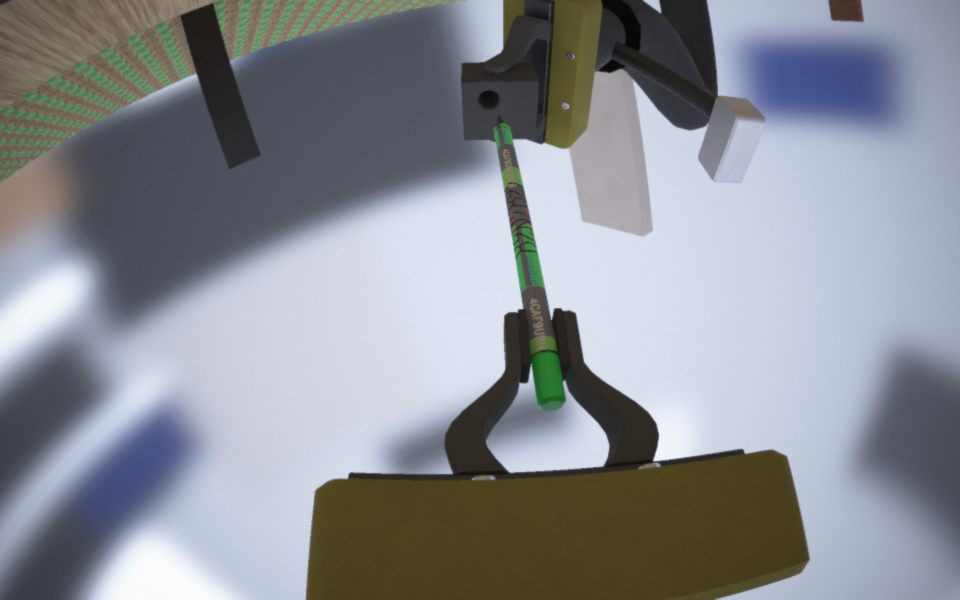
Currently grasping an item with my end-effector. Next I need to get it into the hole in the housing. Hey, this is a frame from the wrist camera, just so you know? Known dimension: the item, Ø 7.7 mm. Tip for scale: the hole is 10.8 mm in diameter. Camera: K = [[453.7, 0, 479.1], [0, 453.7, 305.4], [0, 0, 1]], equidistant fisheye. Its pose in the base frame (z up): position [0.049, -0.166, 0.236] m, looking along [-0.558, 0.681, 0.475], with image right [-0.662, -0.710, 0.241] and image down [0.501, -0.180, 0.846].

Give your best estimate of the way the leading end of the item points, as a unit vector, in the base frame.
[-0.70, 0.61, -0.38]

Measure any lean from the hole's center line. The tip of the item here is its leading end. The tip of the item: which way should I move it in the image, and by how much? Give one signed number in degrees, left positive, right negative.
-3°

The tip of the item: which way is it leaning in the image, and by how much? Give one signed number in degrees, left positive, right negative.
3°

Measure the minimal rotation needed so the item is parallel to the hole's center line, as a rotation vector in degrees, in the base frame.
[-1, 0, 2]

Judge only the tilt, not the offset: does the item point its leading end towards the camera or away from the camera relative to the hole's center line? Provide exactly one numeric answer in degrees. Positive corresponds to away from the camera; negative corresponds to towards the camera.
1

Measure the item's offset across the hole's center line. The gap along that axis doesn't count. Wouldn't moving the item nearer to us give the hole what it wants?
Yes
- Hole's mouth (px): [489, 100]
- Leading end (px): [499, 116]
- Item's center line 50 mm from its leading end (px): [511, 174]
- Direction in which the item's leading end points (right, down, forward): [-0.06, -0.78, 0.62]
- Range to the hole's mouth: 23.7 cm
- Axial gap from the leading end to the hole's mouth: 14.3 mm
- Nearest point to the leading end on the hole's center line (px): [490, 113]
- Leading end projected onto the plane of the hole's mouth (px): [497, 103]
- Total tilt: 3°
